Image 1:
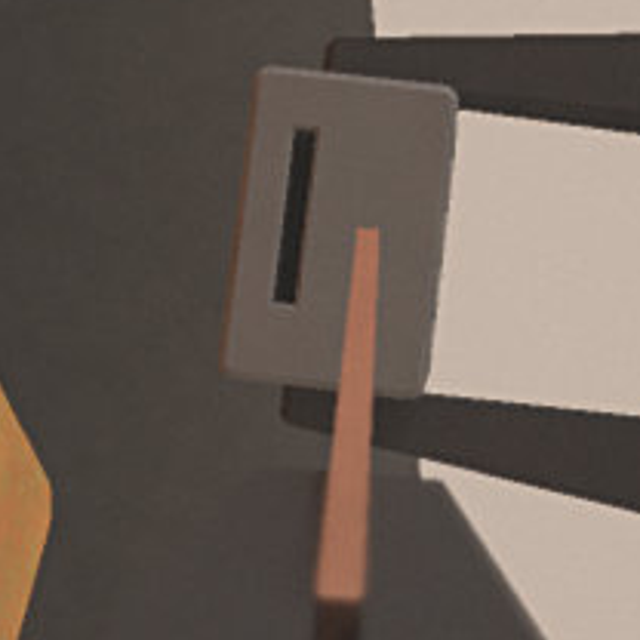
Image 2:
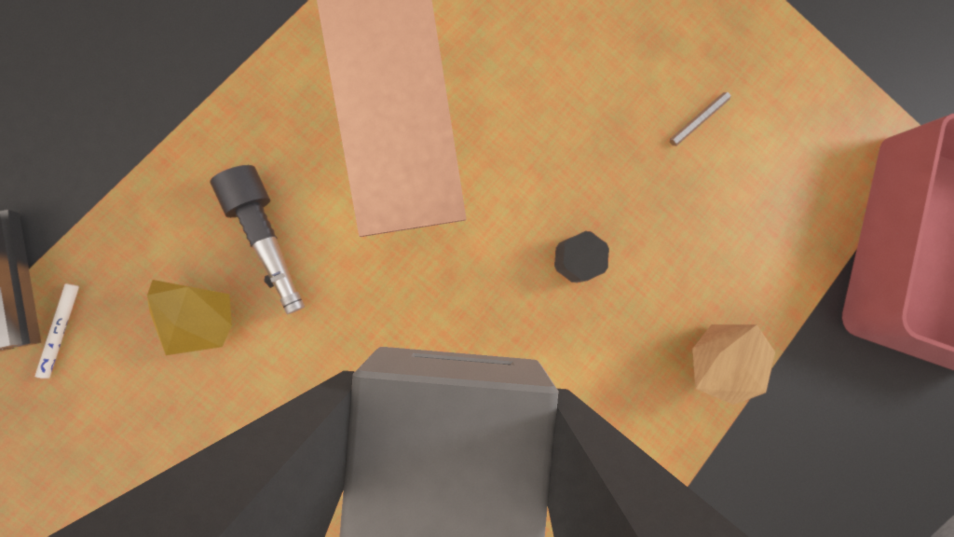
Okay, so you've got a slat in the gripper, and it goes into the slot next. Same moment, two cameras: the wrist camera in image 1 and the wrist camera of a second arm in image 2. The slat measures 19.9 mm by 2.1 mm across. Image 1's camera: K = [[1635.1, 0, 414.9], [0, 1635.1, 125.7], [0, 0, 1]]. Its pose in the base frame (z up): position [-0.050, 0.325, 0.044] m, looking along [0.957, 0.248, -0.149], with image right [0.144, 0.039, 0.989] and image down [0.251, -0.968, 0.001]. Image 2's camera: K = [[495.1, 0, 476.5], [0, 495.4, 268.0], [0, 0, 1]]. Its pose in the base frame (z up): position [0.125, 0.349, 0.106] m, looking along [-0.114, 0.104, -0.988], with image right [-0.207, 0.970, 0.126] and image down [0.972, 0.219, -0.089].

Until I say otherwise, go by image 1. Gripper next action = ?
Swing the slat's back end 14° toward the top of the picture, pivoting on its tip. Move the slat 9.1 mm left and 12.6 mm toward the top of the picture. Then push it straight in.
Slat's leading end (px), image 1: [360, 326]
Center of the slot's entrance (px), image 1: [293, 216]
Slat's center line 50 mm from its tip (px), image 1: [346, 511]
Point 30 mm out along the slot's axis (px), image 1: [265, 197]
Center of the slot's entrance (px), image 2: [463, 359]
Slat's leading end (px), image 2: [413, 228]
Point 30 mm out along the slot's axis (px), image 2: [475, 215]
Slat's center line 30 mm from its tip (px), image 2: [385, 63]
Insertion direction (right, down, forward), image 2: [-0.09, 1.00, 0.03]
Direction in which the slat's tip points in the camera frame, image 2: [0.15, 0.98, 0.09]
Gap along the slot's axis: 25.7 mm
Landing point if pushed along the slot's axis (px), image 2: [401, 366]
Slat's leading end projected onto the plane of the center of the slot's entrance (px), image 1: [372, 325]
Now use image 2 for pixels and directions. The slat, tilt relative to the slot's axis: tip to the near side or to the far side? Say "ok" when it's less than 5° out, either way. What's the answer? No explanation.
ok
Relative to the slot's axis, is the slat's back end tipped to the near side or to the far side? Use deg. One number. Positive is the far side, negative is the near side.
-3
